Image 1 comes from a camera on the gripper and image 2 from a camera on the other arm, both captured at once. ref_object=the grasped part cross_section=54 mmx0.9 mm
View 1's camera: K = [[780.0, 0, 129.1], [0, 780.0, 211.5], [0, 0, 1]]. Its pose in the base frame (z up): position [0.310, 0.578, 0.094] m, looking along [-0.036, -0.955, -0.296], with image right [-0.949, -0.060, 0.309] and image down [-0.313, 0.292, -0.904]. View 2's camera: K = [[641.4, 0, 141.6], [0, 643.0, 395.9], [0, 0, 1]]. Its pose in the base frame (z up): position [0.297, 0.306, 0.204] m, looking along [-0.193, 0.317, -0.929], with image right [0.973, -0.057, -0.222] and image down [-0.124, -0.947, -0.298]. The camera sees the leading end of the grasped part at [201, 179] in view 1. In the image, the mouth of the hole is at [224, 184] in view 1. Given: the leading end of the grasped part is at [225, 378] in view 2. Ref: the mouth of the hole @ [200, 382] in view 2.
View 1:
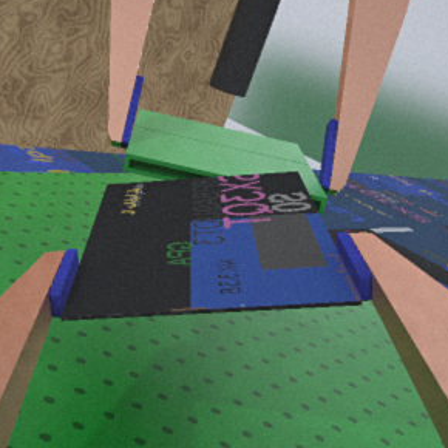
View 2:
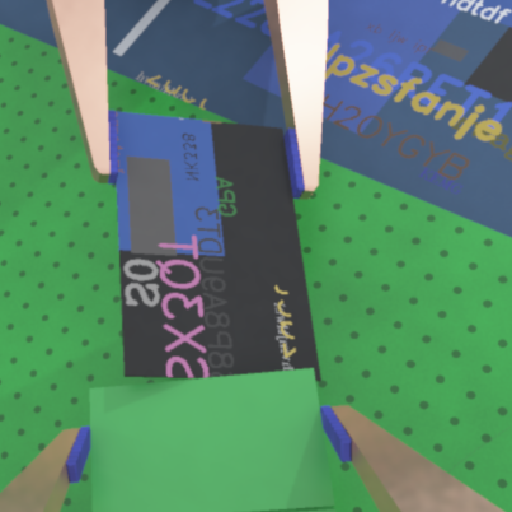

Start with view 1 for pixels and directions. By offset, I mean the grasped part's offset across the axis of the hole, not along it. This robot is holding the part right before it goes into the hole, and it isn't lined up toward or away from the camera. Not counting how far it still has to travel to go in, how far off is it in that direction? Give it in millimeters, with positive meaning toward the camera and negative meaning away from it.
+2.5 mm

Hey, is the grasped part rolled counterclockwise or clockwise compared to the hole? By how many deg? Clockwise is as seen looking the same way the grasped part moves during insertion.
counterclockwise, 17°

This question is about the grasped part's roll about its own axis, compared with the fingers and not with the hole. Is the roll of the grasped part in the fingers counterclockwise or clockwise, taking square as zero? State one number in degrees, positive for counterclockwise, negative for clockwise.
0

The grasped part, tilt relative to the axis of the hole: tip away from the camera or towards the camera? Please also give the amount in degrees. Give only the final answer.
0°
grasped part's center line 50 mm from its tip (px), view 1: [205, 241]
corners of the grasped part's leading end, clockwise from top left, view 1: [112, 183], [293, 171], [293, 174], [112, 186]
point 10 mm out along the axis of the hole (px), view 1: [226, 195]
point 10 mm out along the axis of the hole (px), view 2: [197, 347]
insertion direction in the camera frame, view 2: [0.05, 0.94, -0.35]
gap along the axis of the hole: 0.2 mm
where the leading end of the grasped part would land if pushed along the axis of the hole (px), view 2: [225, 379]
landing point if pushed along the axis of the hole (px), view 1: [201, 178]
